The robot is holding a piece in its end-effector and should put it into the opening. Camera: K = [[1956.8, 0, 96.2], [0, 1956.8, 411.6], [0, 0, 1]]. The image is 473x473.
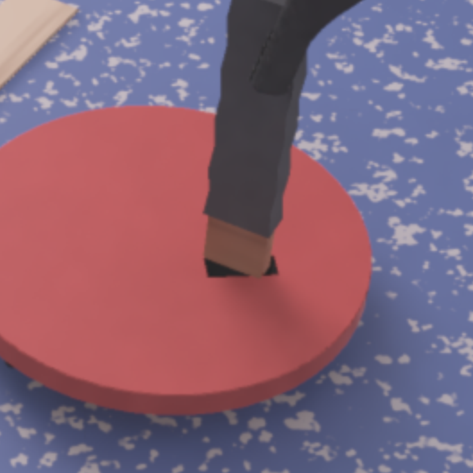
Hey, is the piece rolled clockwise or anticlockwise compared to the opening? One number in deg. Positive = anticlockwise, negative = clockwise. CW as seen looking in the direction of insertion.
-34
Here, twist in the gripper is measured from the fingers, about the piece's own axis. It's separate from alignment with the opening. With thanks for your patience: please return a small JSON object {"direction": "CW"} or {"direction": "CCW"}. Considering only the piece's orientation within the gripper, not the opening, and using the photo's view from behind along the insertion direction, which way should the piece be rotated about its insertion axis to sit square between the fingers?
{"direction": "CCW"}
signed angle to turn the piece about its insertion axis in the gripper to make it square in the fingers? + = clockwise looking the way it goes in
-30°
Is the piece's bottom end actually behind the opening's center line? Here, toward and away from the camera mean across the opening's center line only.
Yes
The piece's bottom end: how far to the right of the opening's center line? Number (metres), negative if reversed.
-0.0016
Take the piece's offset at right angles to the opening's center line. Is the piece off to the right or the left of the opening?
It's off to the left.
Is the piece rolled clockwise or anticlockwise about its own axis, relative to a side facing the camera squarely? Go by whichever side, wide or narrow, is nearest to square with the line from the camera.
Clockwise
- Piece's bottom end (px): (235, 262)
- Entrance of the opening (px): (241, 266)
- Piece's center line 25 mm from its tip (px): (245, 195)
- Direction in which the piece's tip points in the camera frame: [-0.05, 0.67, 0.74]
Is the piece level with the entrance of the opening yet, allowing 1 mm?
Yes
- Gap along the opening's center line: 0.0002 m
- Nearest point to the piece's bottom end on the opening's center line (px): (241, 266)
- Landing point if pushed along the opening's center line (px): (235, 262)
